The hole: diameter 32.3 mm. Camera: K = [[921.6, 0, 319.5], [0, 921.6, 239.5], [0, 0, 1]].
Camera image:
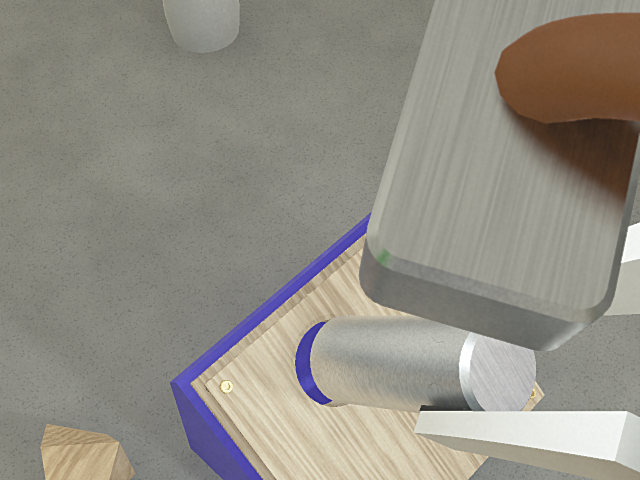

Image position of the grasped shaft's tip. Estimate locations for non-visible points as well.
(342, 358)
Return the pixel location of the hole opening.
(335, 362)
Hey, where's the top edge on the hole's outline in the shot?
(335, 319)
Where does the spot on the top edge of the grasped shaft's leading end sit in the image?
(343, 320)
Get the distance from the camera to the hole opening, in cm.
34.5 cm
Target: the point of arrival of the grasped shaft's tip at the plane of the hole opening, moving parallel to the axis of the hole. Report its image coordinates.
(333, 358)
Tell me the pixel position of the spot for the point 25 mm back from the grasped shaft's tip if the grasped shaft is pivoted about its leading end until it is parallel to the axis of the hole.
(377, 358)
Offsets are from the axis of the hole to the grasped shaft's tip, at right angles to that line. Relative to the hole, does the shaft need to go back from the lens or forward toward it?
Back from the lens, 0.9 mm.
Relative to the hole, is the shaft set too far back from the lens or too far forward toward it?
Too far forward toward the lens, 0.9 mm.
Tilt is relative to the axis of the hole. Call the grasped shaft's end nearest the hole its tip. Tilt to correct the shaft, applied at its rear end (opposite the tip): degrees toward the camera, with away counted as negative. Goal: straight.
9°
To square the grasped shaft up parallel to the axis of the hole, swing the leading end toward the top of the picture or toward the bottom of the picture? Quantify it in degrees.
3 deg down
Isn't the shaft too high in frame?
Yes
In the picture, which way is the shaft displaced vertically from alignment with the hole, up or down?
Up
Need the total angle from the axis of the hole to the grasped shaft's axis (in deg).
9
